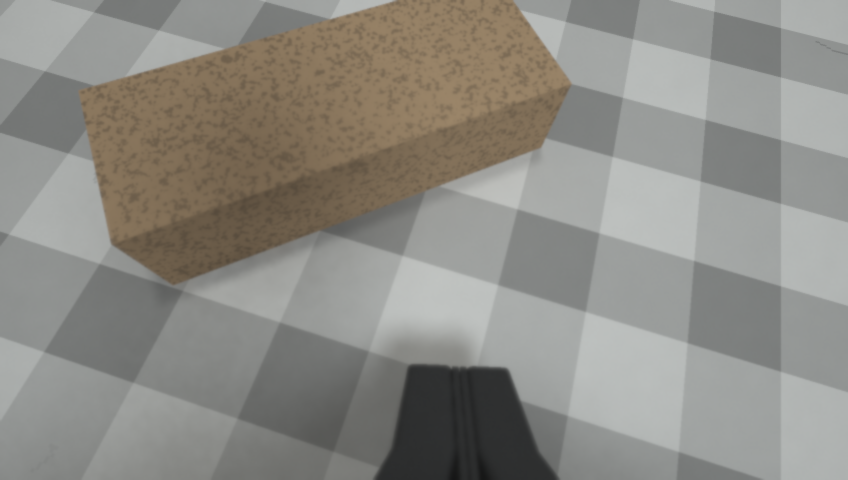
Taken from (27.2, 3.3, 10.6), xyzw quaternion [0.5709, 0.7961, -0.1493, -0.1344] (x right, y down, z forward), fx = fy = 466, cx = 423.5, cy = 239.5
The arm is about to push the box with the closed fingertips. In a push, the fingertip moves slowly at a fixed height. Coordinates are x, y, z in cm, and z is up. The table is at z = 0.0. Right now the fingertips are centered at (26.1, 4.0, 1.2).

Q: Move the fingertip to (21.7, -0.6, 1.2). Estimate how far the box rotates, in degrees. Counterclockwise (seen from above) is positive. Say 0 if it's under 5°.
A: -21
